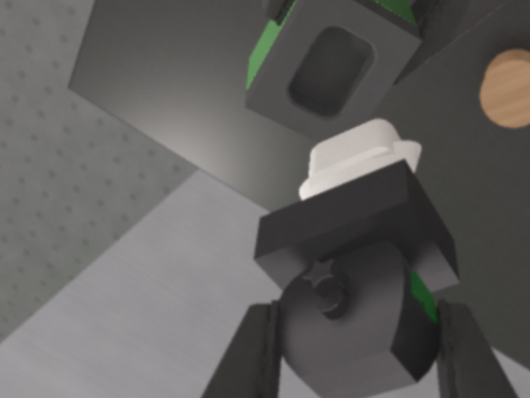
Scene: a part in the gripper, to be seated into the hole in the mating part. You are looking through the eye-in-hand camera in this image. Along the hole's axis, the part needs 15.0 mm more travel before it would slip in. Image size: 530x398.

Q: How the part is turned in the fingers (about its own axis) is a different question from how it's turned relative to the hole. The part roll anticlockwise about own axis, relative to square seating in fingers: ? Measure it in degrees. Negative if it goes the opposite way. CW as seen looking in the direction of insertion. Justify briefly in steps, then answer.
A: Across its tip, its midline runs from [321, 167] to [396, 135]
Square in the fingers, that would run from [316, 151] to [401, 151]
So it's rolled about 28° anticlockwise
Answer: 28

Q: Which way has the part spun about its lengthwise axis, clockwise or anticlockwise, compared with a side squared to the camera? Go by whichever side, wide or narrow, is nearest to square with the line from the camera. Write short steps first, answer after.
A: Across its tip, its midline runs from [321, 167] to [396, 135]
Square to the camera, that would run from [316, 151] to [401, 151]
So it's rolled about 28° anticlockwise
Answer: anticlockwise

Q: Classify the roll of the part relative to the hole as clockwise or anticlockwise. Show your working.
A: Across its tip, its midline runs from [321, 167] to [396, 135]
Matched to the hole, that would run from [336, 179] to [382, 121]
So it's rolled about 30° clockwise
Answer: clockwise

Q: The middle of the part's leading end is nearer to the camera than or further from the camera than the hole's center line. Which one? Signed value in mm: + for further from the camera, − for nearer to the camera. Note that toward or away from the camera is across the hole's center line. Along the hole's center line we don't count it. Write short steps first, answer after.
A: Tip at [358, 151], hole at [331, 75]
Gap along the axis ≈ 15.0 mm
Pushed straight in, it lands at [352, 113]
Its miss has a component of 40.6 px further from the camera
Scale that way ≈ 4.28 px/mm
Offset = 40.6 / 4.28 = 9.5 mm
Answer: 9.5

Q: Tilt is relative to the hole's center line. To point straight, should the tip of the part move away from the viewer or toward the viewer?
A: away

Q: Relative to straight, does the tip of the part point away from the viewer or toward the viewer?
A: toward

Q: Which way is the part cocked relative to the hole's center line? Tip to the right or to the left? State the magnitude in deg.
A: 5° right

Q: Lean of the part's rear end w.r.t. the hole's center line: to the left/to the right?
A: left

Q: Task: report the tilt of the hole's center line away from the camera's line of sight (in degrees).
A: 27
